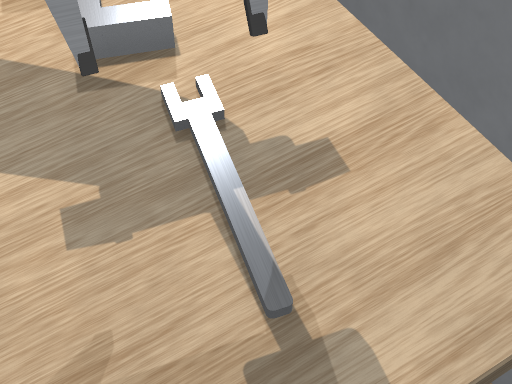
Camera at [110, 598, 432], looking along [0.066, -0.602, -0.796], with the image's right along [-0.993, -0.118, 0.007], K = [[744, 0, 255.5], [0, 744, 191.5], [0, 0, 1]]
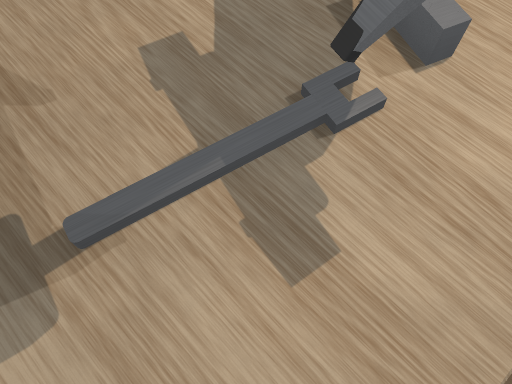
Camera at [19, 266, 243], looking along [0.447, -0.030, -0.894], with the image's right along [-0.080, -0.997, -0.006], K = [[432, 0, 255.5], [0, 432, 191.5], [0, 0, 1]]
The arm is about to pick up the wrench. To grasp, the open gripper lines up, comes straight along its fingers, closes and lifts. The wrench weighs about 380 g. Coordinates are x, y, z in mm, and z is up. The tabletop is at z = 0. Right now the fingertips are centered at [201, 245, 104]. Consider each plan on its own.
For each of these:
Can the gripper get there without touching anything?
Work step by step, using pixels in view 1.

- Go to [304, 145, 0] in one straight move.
Path of the gripper's tip: [176, 53] to [88, 55]
Height above the table: 104 mm to 0 mm
After 139 mm, a finger hits the Z-shaped steel piece at [171, 15].
Answer: No

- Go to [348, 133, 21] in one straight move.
Path of the gripper's tip: [176, 53] to [35, 23]
Height above the table: 104 mm to 21 mm
After 165 mm, a finger hits the Z-shaped steel piece at [120, 13].
Answer: No

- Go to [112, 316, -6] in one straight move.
Path of the gripper's tip: [176, 53] to [296, 252]
Height above the table: 104 mm to -6 mm
After 147 mm, a finger hits the table at [355, 217].
Answer: No
